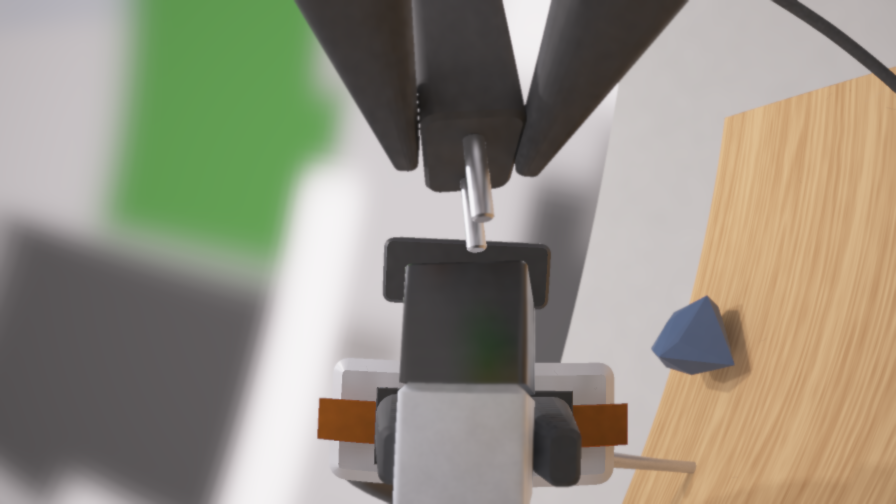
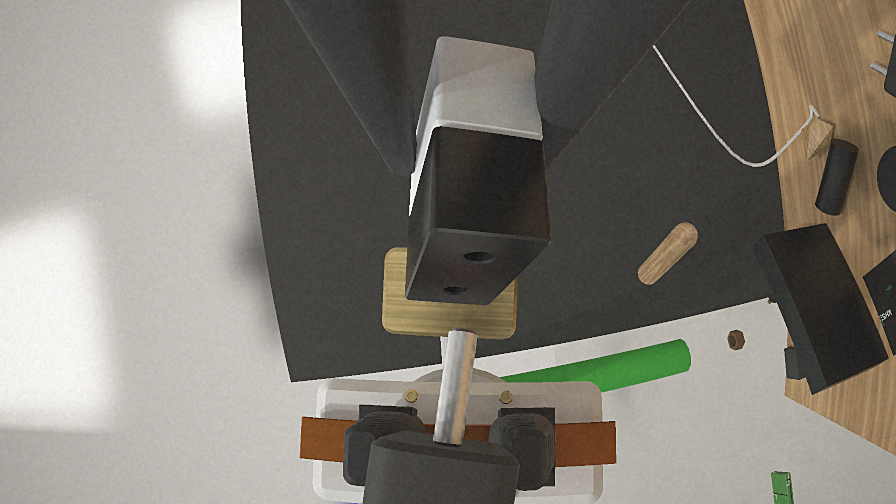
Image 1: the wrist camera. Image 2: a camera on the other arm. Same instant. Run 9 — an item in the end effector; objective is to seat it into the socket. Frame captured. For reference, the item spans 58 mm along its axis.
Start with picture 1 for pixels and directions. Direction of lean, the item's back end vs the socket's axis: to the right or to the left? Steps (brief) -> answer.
Tip at (479, 236)
50 mm back along its center line: (457, 46)
If it were straight, that would be at (481, 51)
The difference has a component of 23.6 px to the left
At about 4.01 px/mm, that's 23.6 / 4.01 = 5.9 mm
Its back end leans asin(5.9 / 50) = 7° that way, so its tip points to the right
=> Left
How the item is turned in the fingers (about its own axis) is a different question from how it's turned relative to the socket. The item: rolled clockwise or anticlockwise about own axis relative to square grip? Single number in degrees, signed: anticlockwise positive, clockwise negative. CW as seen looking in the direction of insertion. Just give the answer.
-1
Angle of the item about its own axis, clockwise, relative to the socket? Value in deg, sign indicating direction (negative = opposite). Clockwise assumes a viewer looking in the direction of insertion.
-12
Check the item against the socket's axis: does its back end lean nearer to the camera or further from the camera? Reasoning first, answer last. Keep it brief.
Tip at (479, 236)
50 mm back along its center line: (457, 46)
If it were straight, that would be at (481, 51)
The difference has a component of 6.6 px nearer to the camera
At about 2.68 px/mm, that's 6.6 / 2.68 = 2.5 mm
Its back end leans asin(2.5 / 50) = 3° that way, so its tip points further from the camera
=> Nearer
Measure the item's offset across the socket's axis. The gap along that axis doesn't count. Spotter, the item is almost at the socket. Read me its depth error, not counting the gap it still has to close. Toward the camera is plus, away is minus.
-2.5 mm
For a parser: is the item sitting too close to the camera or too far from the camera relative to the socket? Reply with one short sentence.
It is too far from the camera.
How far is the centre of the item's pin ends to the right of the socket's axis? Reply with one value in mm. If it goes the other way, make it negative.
-0.5
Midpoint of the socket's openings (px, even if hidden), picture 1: (481, 292)
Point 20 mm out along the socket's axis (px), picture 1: (482, 197)
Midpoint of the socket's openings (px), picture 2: (466, 276)
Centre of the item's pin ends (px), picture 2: (463, 340)
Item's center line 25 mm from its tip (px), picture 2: (442, 485)
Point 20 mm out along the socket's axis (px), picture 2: (464, 386)
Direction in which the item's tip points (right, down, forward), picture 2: [0.14, -0.94, 0.32]
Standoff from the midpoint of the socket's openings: 12.4 mm
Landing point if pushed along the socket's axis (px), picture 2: (464, 271)
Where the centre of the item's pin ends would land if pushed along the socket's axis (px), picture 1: (478, 295)
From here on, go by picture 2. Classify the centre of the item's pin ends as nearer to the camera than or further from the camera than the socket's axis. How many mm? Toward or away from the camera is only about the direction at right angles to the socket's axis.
Nearer, 2.5 mm
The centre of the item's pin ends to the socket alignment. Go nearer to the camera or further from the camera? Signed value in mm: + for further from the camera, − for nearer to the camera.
2.5
